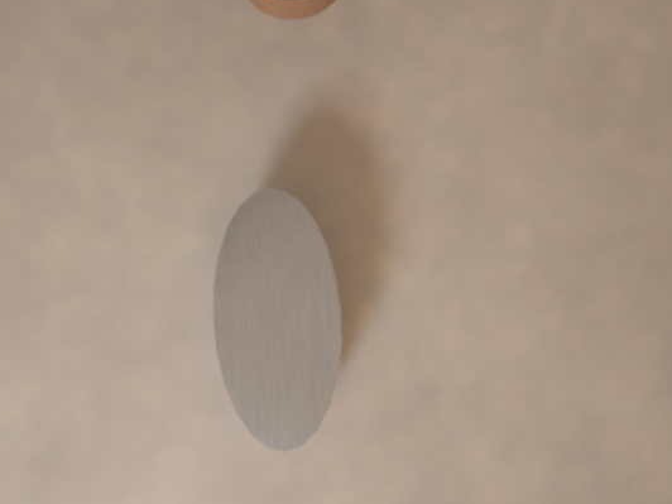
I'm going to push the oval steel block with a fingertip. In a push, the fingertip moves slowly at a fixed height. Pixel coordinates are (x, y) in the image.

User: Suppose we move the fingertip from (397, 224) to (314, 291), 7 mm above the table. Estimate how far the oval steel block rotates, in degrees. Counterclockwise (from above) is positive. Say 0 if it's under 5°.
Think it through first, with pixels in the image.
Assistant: In the image, it goes mostly left.
The center of mass is at (280, 313).
The push's line passes through the center of mass.
Pushing left, through the center of mass, slides it with almost no turn.
Answer: 0
